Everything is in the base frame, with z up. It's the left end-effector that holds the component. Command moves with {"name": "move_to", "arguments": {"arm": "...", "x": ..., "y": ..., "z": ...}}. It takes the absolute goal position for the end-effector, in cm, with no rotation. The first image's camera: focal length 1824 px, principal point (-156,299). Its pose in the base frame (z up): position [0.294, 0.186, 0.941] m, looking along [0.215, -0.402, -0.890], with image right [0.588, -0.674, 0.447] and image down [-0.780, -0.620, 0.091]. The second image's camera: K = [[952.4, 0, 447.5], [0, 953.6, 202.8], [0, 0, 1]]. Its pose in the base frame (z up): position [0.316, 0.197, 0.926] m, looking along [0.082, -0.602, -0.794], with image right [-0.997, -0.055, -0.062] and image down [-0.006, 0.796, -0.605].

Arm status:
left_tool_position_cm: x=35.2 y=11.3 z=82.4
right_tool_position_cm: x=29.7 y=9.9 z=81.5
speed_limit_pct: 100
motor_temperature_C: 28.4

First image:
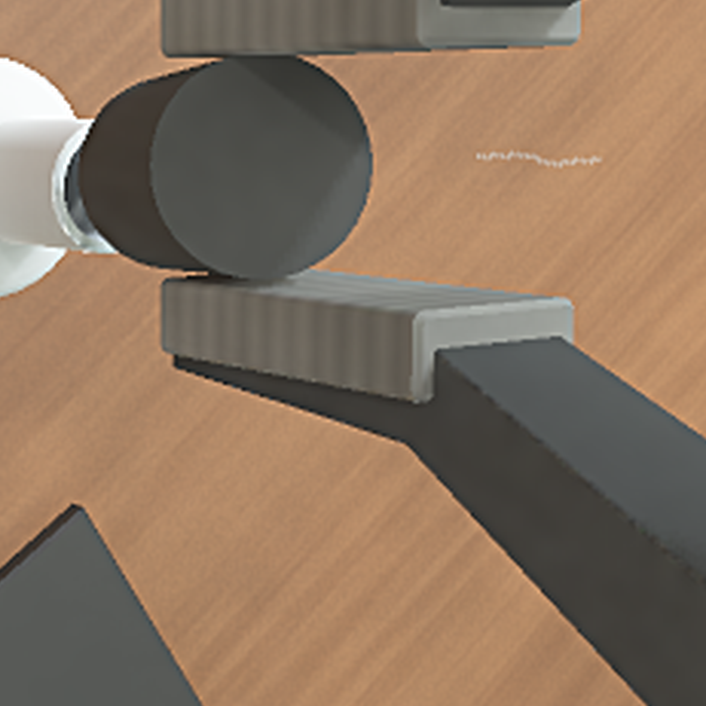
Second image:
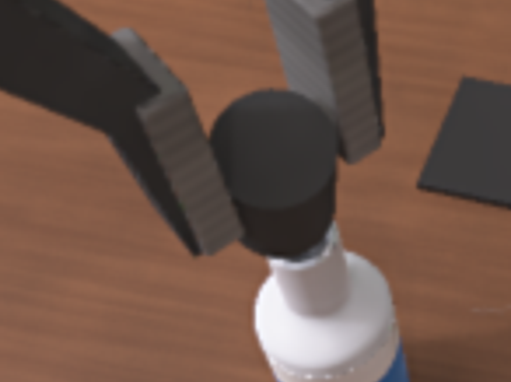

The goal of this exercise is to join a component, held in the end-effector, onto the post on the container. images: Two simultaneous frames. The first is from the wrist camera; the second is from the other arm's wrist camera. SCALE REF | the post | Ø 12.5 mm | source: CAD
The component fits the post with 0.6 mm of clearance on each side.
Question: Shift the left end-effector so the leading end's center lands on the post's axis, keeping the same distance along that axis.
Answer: {"name": "move_to", "arguments": {"arm": "left", "x": 35.1, "y": 11.2, "z": 82.4}}
